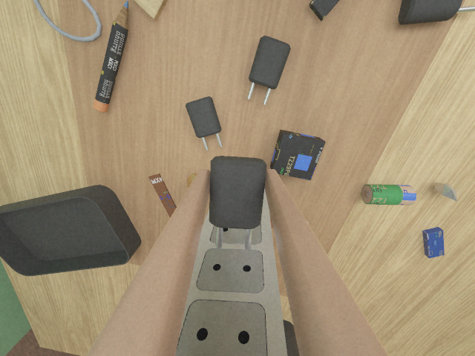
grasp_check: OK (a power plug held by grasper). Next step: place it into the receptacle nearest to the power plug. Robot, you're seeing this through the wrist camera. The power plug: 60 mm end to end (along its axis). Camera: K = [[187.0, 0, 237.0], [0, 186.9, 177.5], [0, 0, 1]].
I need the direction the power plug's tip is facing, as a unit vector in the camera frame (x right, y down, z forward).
[-0.06, 0.96, 0.26]
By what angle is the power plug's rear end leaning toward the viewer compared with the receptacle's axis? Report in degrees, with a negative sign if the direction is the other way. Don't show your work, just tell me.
-8
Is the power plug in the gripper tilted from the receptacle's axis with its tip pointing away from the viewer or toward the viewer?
Toward
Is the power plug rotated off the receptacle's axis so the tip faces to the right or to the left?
Left
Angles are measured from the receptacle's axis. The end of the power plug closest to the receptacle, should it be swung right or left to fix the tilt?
It should be swung right.
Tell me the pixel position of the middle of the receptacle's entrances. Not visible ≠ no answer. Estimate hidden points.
[231, 267]
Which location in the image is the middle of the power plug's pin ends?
[233, 247]
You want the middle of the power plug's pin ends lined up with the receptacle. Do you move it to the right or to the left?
Left
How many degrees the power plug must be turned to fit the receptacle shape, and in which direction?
5° clockwise
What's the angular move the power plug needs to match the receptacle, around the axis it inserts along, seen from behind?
5 degrees clockwise
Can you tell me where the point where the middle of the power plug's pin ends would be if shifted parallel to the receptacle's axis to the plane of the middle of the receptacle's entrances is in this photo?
[233, 255]
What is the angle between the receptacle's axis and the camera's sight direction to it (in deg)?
41°
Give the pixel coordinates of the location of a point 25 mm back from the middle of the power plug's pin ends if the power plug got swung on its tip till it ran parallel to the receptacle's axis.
[231, 216]
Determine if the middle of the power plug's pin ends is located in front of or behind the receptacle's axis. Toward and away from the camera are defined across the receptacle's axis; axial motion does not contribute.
Behind
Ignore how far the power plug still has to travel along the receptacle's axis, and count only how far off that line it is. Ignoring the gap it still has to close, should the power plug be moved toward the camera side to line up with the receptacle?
Yes
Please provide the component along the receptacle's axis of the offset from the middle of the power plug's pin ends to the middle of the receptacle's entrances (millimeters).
7 mm
